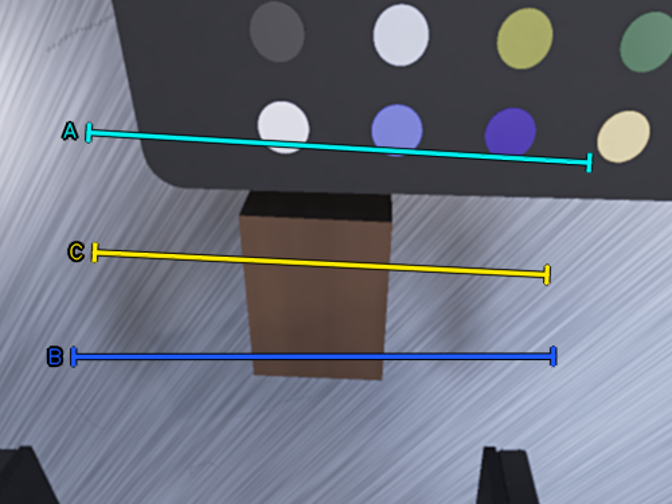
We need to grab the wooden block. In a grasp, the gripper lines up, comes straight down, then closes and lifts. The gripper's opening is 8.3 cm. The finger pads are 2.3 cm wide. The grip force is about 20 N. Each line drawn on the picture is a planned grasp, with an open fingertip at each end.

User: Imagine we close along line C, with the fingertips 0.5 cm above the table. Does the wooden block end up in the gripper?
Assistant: Yes
